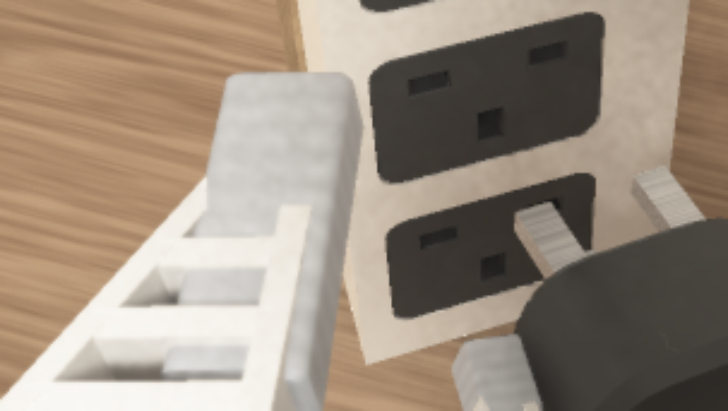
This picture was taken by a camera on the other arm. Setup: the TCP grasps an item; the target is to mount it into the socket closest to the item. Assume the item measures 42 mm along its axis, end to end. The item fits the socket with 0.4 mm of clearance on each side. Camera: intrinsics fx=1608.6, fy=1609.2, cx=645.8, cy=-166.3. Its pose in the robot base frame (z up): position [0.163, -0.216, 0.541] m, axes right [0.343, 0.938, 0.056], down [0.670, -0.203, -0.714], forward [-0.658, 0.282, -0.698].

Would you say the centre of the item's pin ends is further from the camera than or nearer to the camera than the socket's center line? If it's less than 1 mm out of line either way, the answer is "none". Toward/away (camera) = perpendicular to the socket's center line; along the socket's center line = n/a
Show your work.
Leading end at (584, 236), socket at (490, 101)
Gap along the axis ≈ 31.8 mm
Pushed straight in, it lands at (529, 91)
Its miss has a component of 5.3 px further from the camera
Scale that way ≈ 3.12 px/mm
Offset = 5.3 / 3.12 = 1.7 mm
So: Further
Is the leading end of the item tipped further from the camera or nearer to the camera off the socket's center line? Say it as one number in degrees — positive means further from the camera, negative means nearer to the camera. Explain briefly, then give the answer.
If it were straight, the item would be seen about 61° from end-on
It's seen about 54° from end-on
Its tail end leans 61 - 54 = 7° nearer to the camera, so its leading end points further from the camera
So: 7
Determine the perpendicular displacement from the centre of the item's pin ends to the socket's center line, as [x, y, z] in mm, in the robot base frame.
[0.0, -7.4, 0.2]
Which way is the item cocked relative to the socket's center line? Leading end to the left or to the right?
Left
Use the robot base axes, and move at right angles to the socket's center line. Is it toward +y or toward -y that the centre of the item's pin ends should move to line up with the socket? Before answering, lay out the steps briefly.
Move to the right ≈ -7.2 mm, along [0.00, 0.98, 0.20]
Move further from the camera ≈ -1.7 mm, along [0.00, 0.20, -0.98]
y: -7.2 × 0.98 + -1.7 × 0.2 = -7.4 mm
So: -y
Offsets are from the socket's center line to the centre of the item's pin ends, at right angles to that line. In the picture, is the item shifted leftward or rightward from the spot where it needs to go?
It's shifted rightward.
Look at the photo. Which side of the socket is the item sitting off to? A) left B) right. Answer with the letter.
B
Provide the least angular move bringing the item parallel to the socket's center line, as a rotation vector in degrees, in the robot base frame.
[0, 10, -9]
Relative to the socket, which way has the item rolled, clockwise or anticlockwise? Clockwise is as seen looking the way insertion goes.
Clockwise
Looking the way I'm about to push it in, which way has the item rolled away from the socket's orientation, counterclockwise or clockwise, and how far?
Clockwise, 9°.
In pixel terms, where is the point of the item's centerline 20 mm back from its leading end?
(641, 319)
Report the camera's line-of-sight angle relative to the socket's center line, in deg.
55
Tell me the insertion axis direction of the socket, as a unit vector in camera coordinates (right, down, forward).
[-0.34, -0.67, 0.66]
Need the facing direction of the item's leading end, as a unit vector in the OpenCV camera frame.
[-0.49, -0.50, 0.71]
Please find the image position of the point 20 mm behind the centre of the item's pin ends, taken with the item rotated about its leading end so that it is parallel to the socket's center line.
(623, 338)
